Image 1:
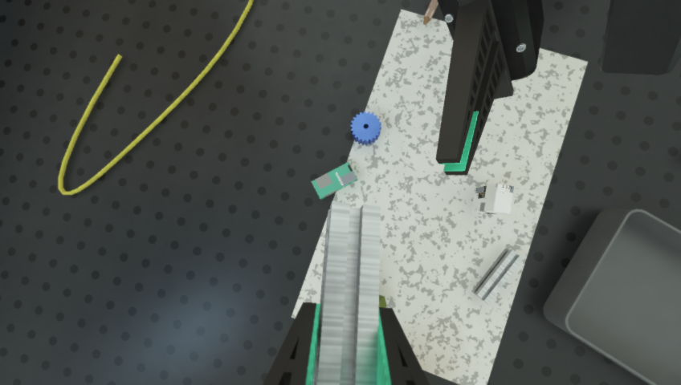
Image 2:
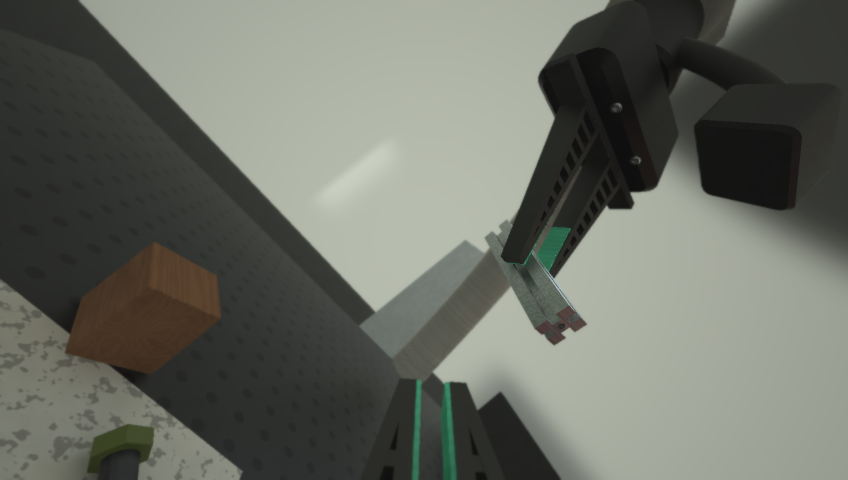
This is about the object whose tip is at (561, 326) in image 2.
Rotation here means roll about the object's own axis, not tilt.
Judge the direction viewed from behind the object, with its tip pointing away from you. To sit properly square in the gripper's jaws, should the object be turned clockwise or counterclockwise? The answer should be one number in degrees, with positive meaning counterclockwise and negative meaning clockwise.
6
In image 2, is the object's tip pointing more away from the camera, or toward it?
Toward
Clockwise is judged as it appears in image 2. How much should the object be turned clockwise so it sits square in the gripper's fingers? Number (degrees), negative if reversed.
6
